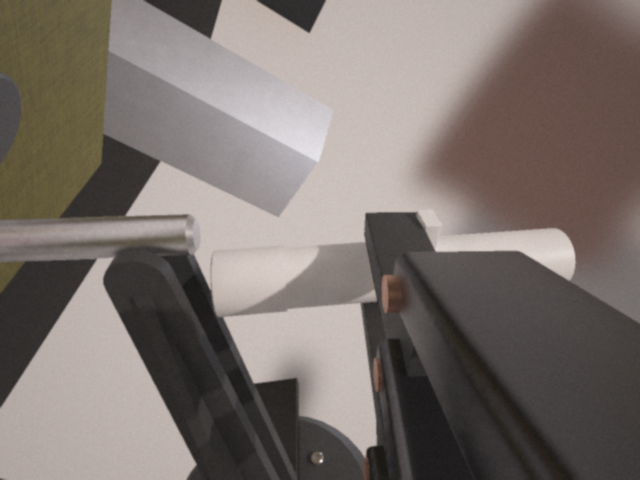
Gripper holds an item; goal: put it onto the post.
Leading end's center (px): [216, 283]
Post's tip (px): [196, 234]
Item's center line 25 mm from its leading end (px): [324, 275]
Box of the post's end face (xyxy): [192, 219, 200, 249]
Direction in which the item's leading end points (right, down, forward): [-0.99, 0.07, -0.09]

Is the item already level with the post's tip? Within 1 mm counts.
Yes
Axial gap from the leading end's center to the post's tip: 1 mm
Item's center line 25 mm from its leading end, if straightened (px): [324, 279]
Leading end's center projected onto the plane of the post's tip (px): [214, 283]

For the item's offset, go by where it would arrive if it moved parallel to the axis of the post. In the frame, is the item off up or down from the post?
down

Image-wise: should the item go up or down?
Up

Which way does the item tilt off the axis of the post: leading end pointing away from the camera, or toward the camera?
Toward

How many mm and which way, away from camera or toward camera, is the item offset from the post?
15 mm away from the camera.

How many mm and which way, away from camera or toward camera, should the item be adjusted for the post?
15 mm toward the camera.
